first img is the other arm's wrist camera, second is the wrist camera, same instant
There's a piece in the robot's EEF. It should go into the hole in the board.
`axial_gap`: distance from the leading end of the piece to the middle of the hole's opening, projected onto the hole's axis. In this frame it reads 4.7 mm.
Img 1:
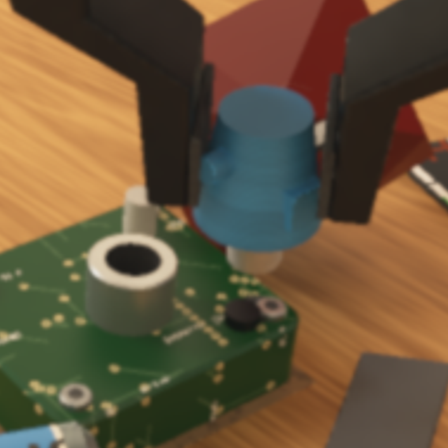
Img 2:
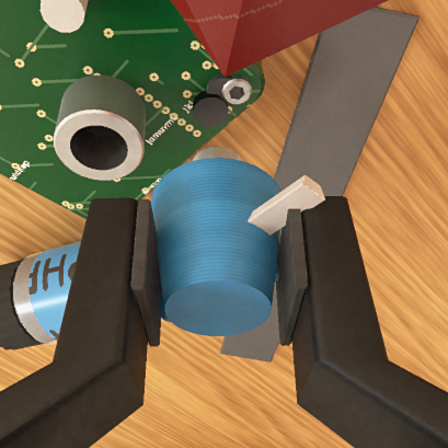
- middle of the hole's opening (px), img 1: (133,259)
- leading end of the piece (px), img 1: (253,258)
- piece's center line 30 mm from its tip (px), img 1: (265,116)
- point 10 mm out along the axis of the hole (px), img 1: (136,214)
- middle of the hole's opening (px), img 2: (99,148)
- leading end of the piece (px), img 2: (217,165)
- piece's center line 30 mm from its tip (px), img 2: (218,304)
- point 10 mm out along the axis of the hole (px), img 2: (94,185)
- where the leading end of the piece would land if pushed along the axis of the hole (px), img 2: (216,148)
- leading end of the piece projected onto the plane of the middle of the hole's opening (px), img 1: (250,279)
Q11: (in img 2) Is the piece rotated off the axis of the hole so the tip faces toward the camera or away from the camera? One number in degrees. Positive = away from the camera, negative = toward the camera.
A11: -3
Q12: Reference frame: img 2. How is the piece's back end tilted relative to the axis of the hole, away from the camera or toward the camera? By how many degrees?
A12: away, 3 degrees
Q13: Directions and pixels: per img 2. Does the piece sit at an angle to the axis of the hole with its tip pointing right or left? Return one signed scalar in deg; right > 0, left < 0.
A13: 2
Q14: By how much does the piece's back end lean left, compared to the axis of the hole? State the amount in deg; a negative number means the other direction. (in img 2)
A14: 2
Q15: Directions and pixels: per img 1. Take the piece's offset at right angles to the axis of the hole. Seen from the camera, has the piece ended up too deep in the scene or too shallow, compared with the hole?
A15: Too shallow
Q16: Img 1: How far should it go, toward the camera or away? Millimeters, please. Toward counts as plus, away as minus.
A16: -2 mm
